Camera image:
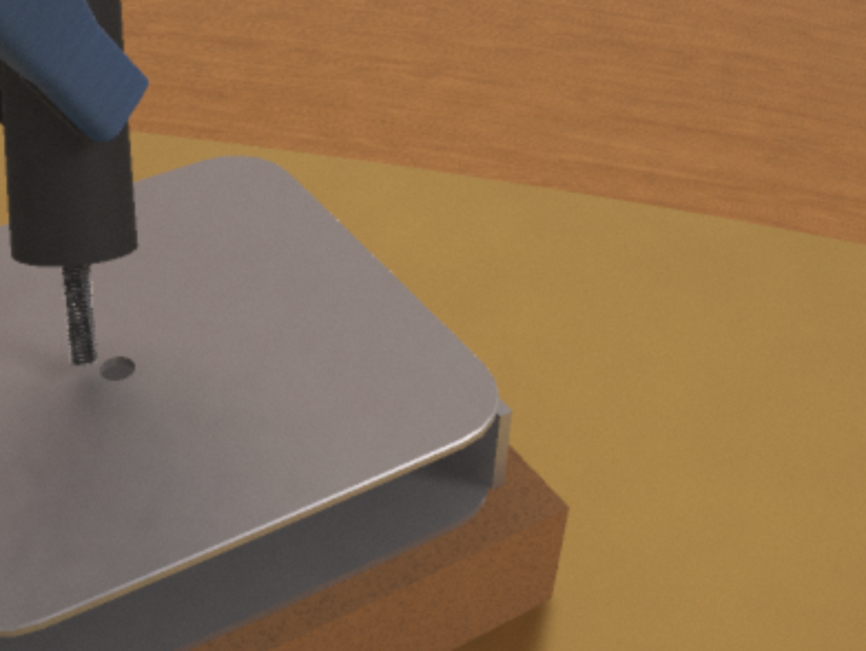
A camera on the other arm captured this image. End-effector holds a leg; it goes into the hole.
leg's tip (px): (83, 361)
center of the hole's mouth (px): (117, 368)
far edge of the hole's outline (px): (115, 357)
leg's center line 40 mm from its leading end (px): (68, 167)
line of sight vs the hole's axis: 49.5°
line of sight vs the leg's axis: 70.4°
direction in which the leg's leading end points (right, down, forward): [0.01, 0.93, 0.37]
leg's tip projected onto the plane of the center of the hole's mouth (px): (86, 373)

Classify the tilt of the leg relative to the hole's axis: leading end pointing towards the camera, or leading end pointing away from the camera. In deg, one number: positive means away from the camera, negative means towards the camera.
-20.2

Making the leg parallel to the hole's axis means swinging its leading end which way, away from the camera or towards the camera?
away
